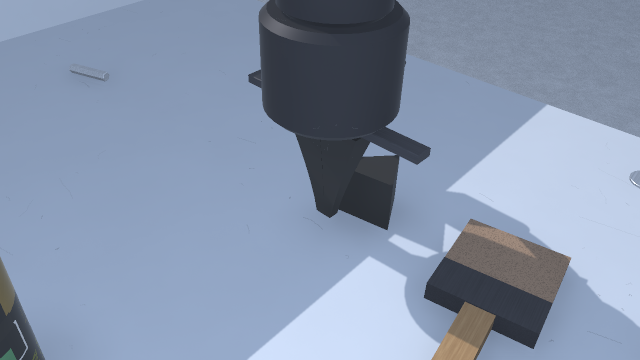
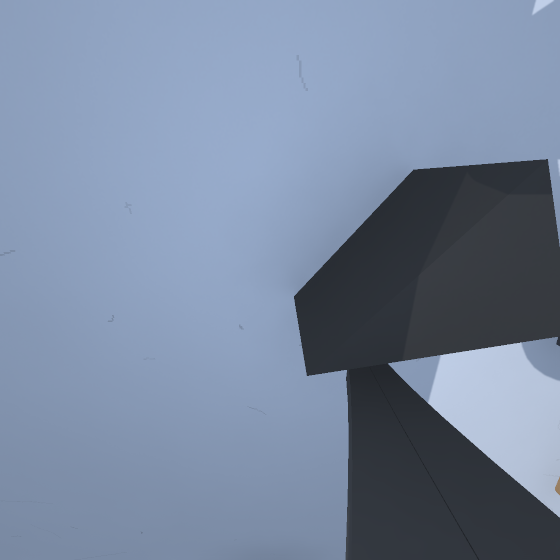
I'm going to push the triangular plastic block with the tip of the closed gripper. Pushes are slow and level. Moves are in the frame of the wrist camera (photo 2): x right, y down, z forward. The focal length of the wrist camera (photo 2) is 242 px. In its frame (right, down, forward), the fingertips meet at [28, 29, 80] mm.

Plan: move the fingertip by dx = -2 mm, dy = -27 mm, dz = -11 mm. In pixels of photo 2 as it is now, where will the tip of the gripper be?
[369, 285]

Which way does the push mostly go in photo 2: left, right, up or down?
up

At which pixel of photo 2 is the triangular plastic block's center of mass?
[412, 269]

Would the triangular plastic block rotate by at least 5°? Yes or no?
Yes
